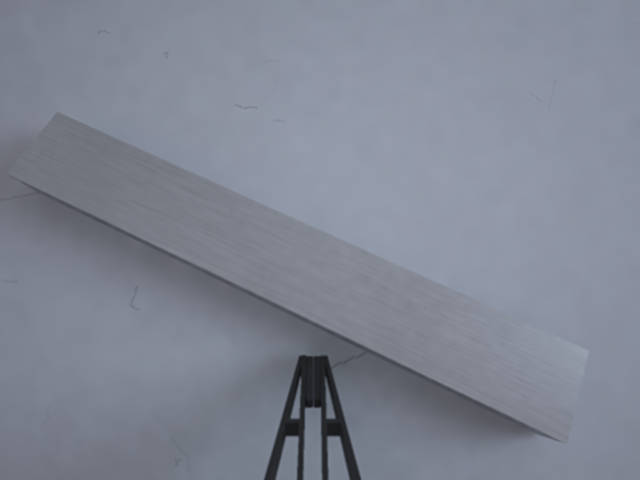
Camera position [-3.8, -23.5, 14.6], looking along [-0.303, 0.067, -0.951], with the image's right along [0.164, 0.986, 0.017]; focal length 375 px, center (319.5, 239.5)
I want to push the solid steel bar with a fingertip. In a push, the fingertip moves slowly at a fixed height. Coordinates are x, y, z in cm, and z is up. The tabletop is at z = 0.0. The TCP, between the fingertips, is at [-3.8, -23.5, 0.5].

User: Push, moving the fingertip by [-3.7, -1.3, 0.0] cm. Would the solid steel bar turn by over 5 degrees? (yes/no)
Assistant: no

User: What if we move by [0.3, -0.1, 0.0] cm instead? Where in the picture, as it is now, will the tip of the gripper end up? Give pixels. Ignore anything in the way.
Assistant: [311, 370]

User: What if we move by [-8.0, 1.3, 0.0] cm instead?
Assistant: [313, 158]

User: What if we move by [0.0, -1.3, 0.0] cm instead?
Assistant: [276, 366]
